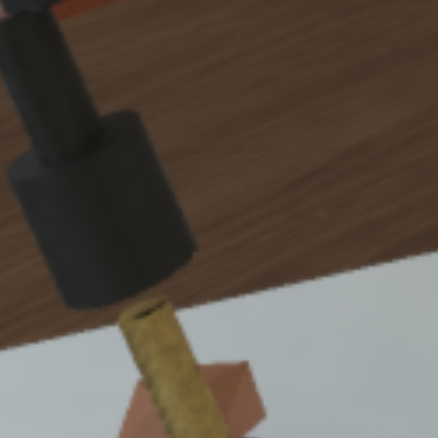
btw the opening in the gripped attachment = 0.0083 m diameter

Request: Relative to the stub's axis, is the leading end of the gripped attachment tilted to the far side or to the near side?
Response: Far side

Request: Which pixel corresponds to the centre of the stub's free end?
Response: (141, 307)

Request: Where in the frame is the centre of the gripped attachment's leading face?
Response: (131, 275)

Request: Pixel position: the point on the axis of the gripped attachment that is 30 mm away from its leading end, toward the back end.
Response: (40, 72)

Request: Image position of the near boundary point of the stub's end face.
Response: (143, 311)

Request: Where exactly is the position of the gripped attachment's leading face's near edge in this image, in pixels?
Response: (140, 294)

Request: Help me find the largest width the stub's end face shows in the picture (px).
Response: 48 px

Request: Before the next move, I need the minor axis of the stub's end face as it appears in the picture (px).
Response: 10 px

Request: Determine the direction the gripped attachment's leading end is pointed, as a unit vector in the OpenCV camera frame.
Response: [0.40, 0.90, 0.17]

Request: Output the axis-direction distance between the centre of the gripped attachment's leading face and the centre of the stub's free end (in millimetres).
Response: 6.1 mm

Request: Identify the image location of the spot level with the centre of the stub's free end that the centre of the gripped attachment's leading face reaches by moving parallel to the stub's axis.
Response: (150, 316)
